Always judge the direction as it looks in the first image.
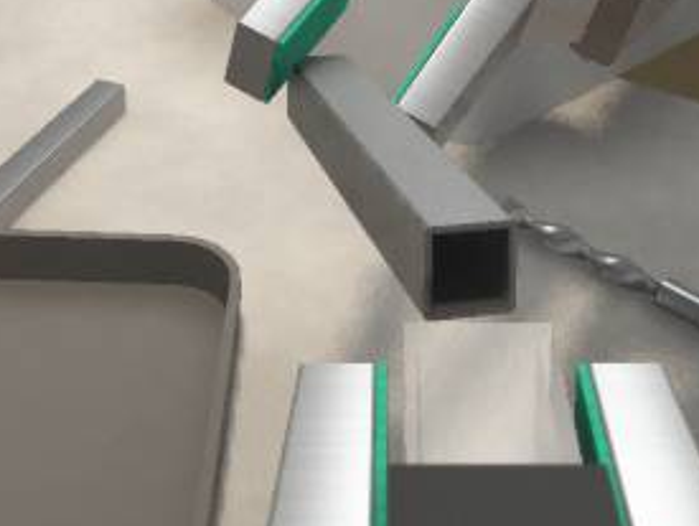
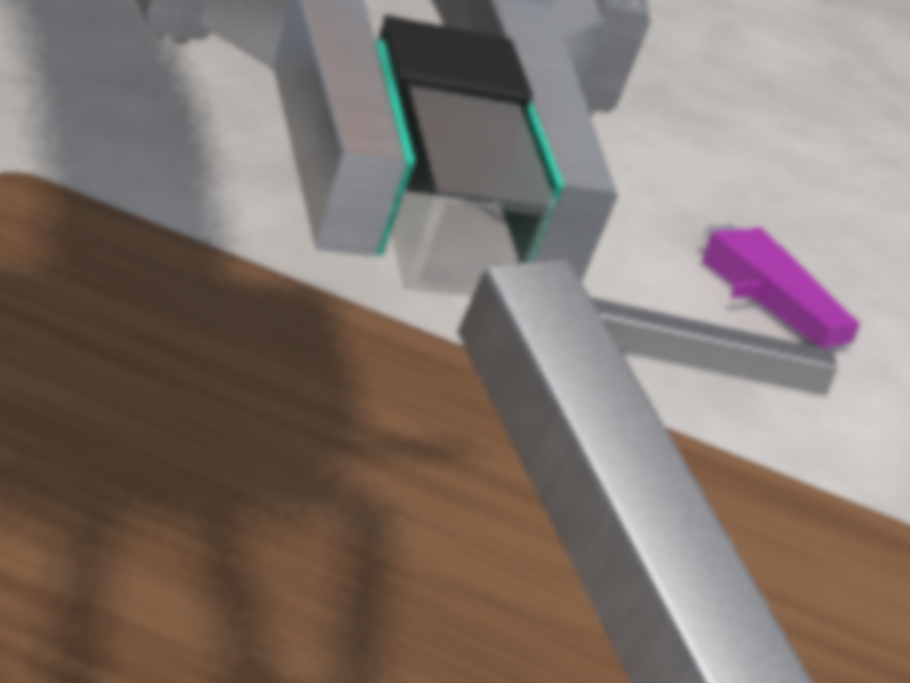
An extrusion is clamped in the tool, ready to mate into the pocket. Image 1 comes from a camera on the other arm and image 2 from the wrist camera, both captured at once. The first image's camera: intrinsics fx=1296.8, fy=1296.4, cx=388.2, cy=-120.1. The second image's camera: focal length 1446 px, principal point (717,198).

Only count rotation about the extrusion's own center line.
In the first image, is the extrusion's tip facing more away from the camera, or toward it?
toward
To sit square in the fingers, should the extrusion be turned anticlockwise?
no
